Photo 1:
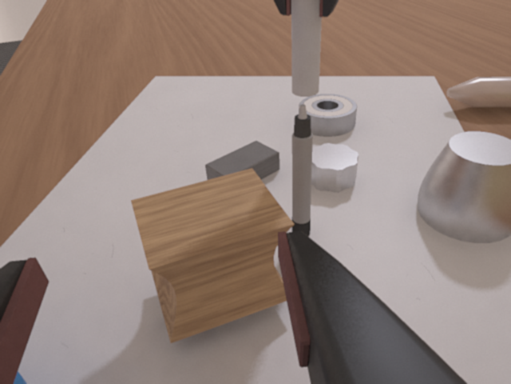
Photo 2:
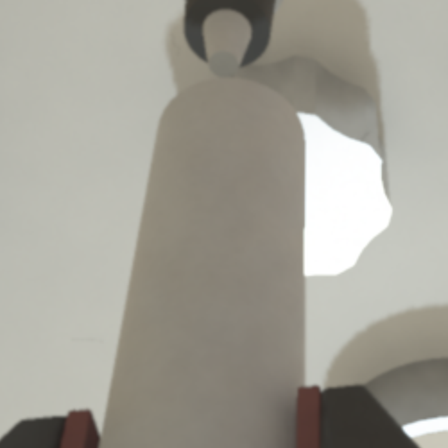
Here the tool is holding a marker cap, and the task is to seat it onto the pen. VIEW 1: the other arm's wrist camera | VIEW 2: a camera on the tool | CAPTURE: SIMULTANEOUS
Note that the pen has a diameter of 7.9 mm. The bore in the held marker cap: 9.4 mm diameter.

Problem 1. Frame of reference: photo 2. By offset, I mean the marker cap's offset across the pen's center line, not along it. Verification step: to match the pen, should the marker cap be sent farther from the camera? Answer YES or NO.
NO

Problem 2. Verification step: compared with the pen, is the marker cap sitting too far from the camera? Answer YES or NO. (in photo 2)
YES

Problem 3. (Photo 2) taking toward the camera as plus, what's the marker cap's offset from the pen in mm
-4 mm

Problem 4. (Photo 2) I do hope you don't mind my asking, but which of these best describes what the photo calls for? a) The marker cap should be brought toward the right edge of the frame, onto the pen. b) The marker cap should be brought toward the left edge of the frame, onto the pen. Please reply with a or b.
b

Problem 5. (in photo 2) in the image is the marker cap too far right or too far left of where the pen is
too far right

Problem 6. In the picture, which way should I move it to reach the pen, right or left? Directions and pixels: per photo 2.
left
